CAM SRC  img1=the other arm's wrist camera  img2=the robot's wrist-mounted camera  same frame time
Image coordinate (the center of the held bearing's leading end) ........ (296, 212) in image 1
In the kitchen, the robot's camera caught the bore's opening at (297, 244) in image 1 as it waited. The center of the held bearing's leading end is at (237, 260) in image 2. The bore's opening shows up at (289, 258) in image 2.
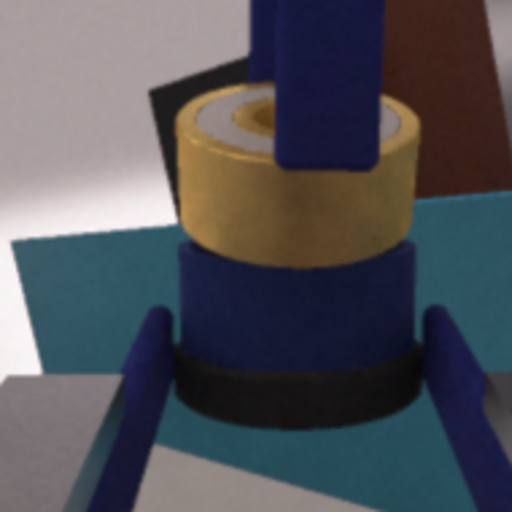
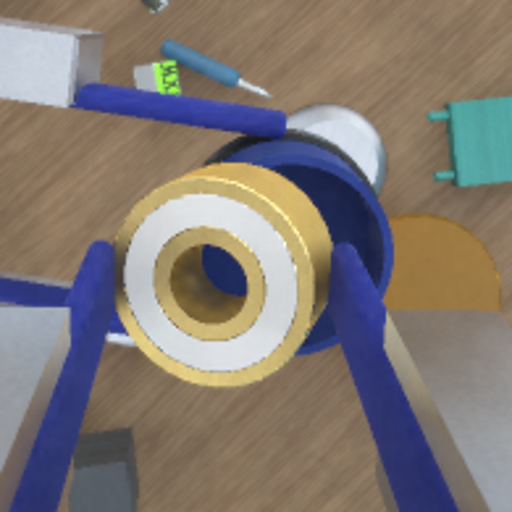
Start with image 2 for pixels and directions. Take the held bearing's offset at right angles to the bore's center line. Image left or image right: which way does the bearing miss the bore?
Image left

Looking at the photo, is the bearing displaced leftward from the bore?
Yes

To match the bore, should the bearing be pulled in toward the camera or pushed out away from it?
Pushed out

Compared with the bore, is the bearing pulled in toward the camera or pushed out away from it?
Pulled in

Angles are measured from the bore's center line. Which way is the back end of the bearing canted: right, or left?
It's canted left.

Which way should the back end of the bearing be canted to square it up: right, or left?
It should be canted right.

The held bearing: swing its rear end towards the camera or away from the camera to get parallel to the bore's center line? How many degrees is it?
away, 6 degrees

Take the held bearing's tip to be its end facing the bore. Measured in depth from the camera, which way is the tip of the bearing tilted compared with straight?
Away from the camera
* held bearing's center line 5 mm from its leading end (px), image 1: (296, 185)
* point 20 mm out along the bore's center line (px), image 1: (296, 134)
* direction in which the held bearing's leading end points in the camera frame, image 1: [-0.02, 0.89, 0.46]
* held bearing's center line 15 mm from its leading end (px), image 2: (211, 281)
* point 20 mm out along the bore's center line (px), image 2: (299, 290)
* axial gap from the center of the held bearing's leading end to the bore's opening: 7.0 mm
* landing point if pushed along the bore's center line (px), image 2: (235, 249)
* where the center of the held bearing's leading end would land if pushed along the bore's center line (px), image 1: (296, 253)

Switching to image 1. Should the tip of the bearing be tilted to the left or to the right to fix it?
The tip should be tilted to the right.

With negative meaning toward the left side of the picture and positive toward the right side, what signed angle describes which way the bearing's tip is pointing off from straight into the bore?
-2°
